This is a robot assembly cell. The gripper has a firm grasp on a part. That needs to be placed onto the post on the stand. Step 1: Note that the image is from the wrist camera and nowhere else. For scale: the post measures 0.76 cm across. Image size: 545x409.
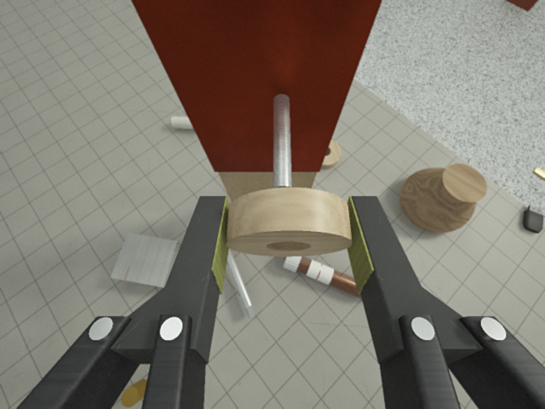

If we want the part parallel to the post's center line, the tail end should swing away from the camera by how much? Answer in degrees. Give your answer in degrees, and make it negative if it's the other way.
1

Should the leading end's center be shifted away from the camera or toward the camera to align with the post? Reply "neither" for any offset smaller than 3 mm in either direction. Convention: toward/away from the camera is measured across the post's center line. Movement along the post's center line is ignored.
away

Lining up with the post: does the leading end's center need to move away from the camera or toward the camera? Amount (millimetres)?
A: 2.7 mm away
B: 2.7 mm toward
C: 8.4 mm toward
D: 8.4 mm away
D

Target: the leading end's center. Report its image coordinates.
(287, 211)

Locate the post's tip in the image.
(282, 189)

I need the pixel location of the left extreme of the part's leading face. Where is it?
(230, 212)

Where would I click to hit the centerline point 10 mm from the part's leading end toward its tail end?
(288, 238)

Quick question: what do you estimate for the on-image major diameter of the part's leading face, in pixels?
118 px

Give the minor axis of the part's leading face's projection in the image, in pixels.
41 px

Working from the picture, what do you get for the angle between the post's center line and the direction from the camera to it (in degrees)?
66 degrees

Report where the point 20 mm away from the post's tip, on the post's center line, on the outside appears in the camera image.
(283, 236)

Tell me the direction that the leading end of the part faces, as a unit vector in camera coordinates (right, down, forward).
[0.00, -0.92, 0.38]

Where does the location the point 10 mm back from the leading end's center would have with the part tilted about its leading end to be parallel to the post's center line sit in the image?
(288, 238)

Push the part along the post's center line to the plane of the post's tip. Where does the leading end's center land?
(287, 180)
